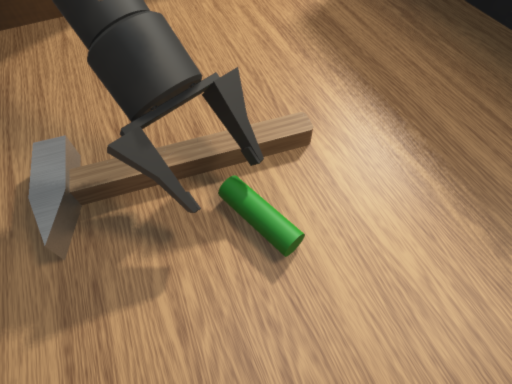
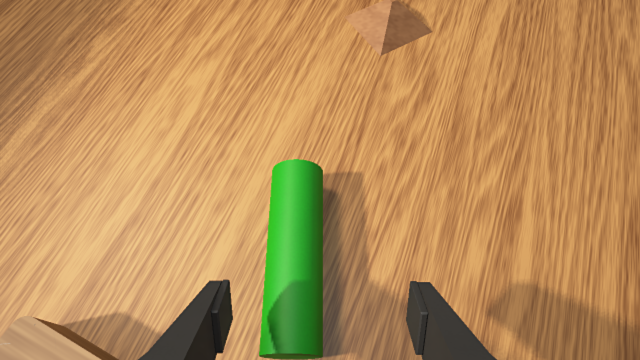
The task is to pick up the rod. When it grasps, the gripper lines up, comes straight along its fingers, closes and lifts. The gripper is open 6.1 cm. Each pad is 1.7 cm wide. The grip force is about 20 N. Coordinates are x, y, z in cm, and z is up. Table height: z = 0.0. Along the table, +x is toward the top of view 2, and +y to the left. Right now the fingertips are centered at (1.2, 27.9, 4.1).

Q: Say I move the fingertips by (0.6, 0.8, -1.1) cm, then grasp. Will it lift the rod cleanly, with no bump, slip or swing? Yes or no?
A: No

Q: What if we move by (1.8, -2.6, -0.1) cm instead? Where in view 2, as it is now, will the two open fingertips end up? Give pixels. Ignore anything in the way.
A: (307, 250) and (472, 251)

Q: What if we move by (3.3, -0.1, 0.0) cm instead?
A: (242, 211) and (400, 212)
